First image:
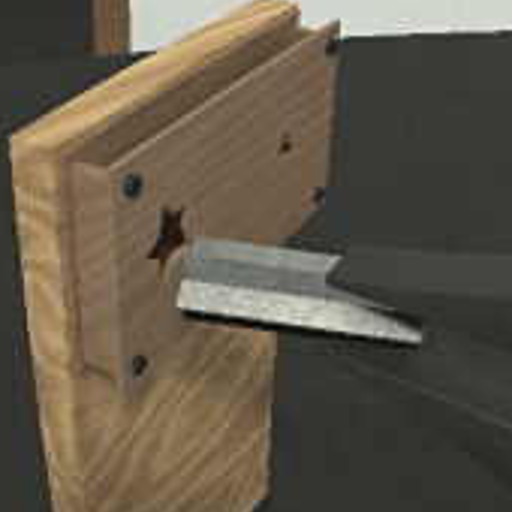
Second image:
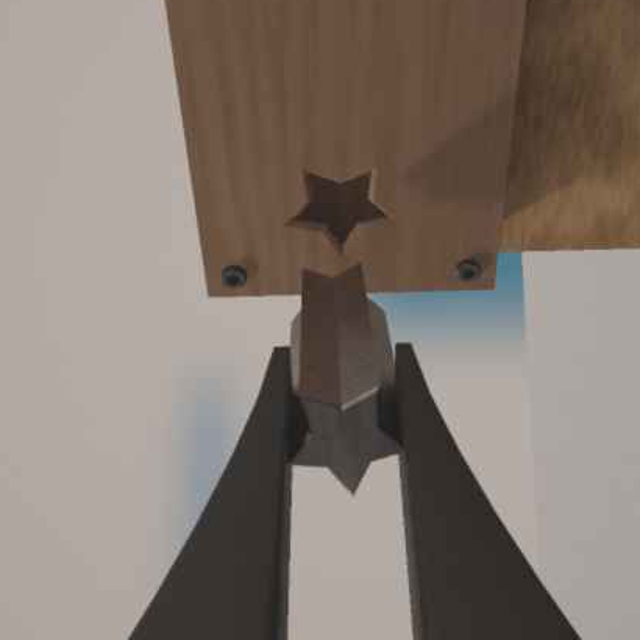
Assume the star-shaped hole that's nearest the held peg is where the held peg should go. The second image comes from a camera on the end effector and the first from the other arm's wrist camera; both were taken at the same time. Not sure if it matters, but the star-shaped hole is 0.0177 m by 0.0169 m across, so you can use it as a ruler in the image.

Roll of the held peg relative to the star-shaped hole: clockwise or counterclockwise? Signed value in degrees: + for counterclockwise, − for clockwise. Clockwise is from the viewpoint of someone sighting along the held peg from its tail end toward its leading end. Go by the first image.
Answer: 5

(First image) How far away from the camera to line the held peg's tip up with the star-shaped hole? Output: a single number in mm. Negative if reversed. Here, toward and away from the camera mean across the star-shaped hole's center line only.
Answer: 10.5

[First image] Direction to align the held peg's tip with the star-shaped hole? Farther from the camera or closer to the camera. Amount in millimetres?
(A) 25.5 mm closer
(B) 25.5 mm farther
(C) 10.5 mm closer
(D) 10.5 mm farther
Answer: D

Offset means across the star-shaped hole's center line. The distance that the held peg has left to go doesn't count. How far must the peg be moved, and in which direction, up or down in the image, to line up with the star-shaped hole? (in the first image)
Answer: 6.6 mm up

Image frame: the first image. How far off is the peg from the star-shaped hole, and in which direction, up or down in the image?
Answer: 6.6 mm down

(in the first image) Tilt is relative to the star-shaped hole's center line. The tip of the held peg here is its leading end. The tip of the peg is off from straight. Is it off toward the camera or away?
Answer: toward

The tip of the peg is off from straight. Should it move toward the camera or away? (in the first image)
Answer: away

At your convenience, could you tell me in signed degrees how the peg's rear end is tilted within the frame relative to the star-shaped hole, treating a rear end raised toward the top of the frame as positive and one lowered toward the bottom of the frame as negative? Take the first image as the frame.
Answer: +11°

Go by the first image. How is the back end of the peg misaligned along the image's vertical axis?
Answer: Tilted up
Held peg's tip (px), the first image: [184, 278]
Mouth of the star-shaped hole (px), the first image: [172, 239]
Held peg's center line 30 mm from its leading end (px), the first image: [334, 299]
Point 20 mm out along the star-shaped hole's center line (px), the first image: [254, 268]
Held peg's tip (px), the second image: [336, 301]
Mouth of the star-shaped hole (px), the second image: [341, 209]
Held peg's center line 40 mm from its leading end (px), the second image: [343, 411]
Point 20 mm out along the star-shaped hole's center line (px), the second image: [343, 282]
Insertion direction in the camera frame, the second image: [-0.04, -0.62, 0.78]
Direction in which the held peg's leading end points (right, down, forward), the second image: [-0.06, -0.32, 0.95]
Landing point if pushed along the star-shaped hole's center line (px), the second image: [335, 262]
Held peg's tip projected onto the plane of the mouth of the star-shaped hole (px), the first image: [139, 261]
